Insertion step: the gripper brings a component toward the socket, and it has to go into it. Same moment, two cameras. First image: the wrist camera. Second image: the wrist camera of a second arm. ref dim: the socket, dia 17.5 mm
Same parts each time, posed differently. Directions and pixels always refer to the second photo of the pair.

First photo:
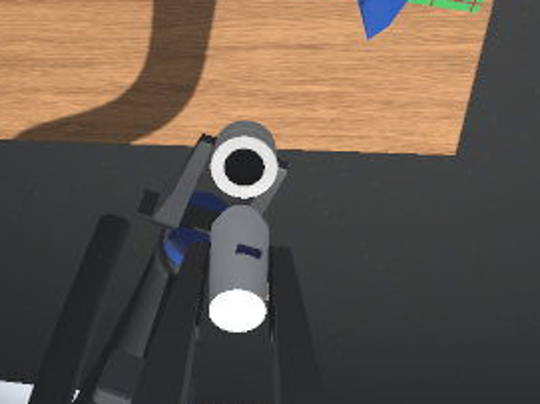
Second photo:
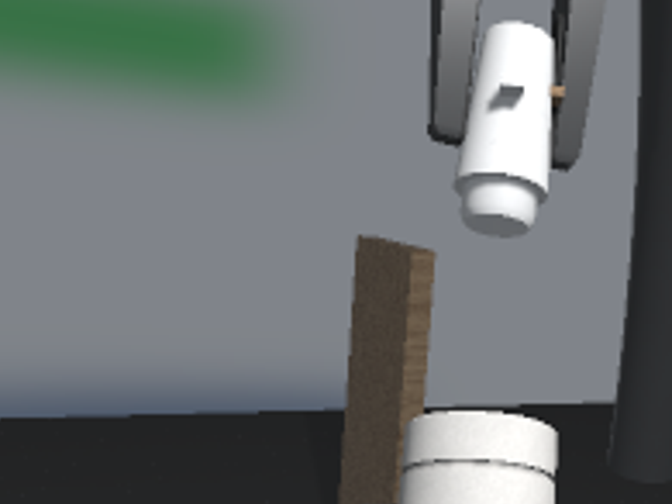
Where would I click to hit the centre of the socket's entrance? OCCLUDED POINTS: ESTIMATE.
[481, 430]

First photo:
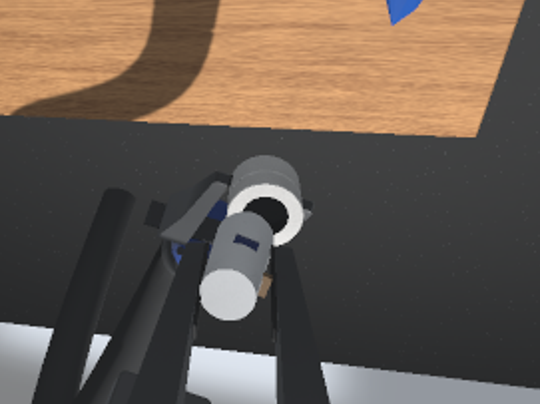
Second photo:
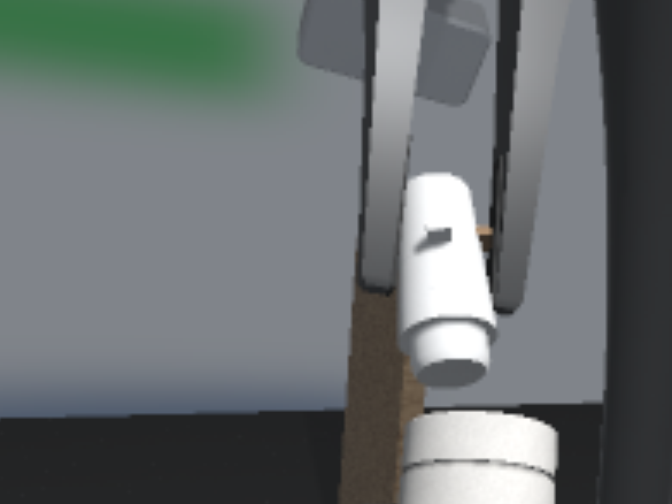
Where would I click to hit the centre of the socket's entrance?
[481, 430]

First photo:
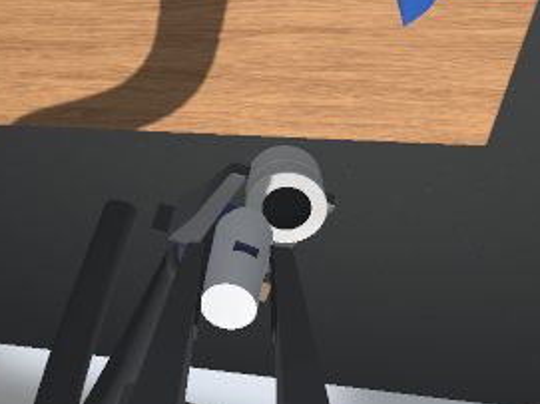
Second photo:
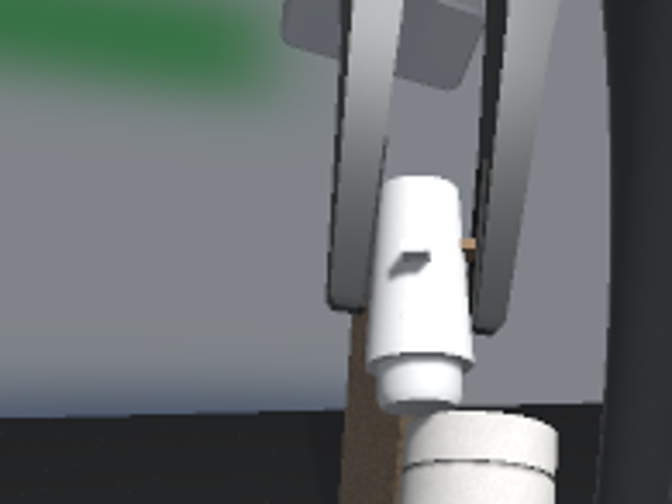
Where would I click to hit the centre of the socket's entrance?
[481, 430]
